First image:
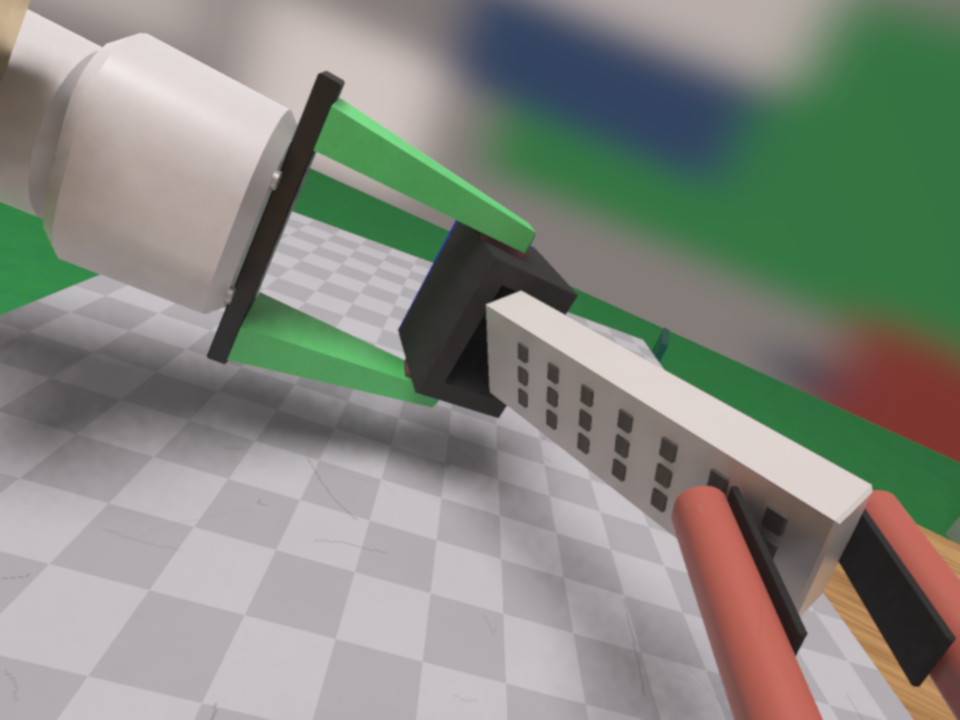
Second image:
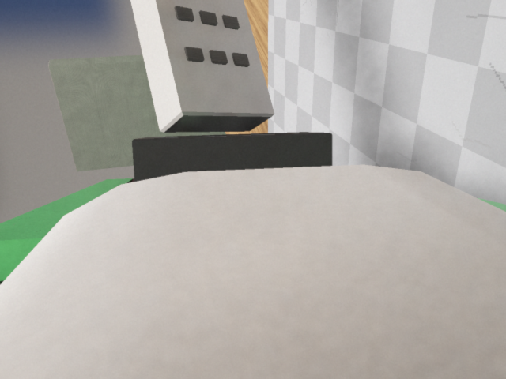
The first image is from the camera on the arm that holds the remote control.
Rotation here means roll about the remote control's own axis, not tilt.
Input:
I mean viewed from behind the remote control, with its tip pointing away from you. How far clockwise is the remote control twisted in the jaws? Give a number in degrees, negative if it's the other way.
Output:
-3

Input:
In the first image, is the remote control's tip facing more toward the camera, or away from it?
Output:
Away

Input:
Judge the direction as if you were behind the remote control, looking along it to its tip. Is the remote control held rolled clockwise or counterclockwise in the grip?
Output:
Counterclockwise
